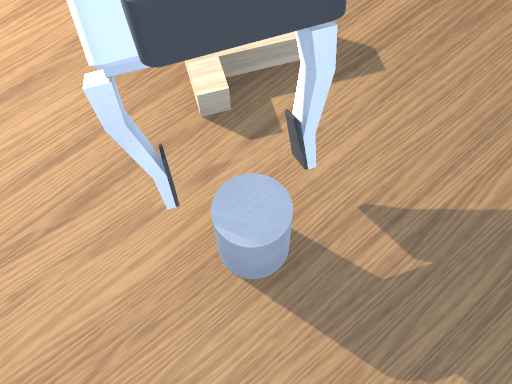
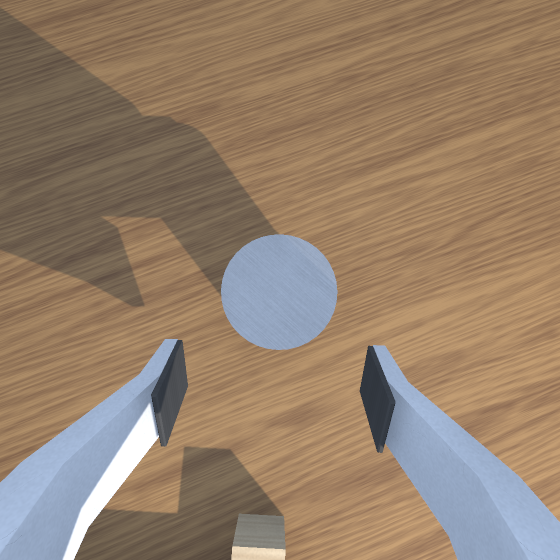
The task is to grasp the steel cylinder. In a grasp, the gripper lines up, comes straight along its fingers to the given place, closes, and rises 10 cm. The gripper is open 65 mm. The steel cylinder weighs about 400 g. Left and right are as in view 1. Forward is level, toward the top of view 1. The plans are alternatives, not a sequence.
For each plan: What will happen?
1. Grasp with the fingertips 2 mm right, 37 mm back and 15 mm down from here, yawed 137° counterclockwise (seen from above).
It's held firmly, and lifts cleanly.
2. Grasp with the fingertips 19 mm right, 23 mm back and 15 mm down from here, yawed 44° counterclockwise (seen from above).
It's held firmly, and lifts cleanly.
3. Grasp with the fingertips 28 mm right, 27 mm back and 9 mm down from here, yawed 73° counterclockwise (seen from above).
It's held firmly, and lifts cleanly.
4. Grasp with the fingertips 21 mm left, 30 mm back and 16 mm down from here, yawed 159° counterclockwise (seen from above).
A finger hits the steel cylinder on the way in.
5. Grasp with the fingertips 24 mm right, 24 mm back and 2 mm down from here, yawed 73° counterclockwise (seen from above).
It's held firmly, and lifts cleanly.
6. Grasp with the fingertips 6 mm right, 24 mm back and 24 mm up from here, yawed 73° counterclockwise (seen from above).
The fingers miss it, and close on air.
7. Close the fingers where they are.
It slips out as the fingers close.
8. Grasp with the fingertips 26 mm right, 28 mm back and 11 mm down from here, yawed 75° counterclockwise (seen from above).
It's held firmly, and lifts cleanly.
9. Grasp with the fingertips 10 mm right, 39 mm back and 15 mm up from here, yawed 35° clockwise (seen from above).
It's held firmly, and lifts cleanly.
